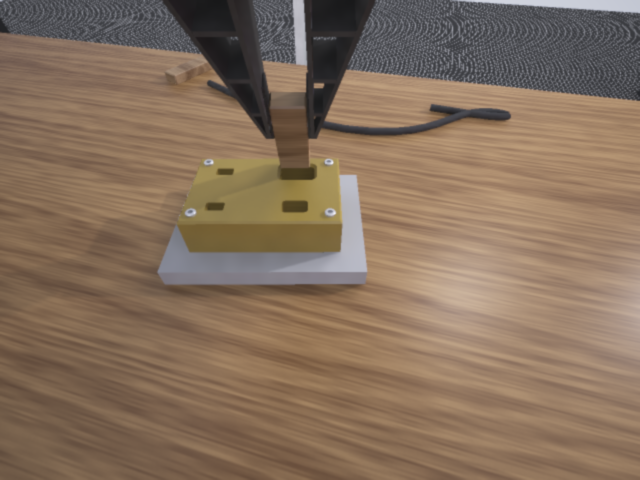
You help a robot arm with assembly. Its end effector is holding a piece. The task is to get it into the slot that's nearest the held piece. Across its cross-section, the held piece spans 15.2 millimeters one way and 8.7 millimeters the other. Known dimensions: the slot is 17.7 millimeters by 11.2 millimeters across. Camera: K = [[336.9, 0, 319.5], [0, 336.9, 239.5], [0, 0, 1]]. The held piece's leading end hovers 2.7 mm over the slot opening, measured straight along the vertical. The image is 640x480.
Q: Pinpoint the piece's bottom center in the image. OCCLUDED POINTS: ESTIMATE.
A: (295, 161)
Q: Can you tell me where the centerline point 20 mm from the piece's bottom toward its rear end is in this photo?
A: (292, 137)
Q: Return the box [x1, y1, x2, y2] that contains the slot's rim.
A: [279, 164, 314, 178]
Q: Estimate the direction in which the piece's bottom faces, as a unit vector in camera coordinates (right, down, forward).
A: [0.00, 0.35, 0.94]
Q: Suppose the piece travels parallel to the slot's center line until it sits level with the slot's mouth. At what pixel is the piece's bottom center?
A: (295, 165)
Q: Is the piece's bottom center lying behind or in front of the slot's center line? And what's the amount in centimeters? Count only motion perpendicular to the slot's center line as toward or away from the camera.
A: 0.50 cm behind
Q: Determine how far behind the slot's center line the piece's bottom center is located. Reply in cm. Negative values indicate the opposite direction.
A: 0.50
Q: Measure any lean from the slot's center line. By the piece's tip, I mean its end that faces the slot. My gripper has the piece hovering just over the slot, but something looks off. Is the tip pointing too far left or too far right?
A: Too far right.
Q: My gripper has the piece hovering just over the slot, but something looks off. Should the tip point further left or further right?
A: Further left.
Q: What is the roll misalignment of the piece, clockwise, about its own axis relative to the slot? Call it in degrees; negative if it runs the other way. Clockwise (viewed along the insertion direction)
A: 0.0
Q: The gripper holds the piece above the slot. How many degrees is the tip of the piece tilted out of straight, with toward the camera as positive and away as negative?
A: -20.7°
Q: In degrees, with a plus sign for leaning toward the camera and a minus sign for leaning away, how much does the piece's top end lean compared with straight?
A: +20.7°
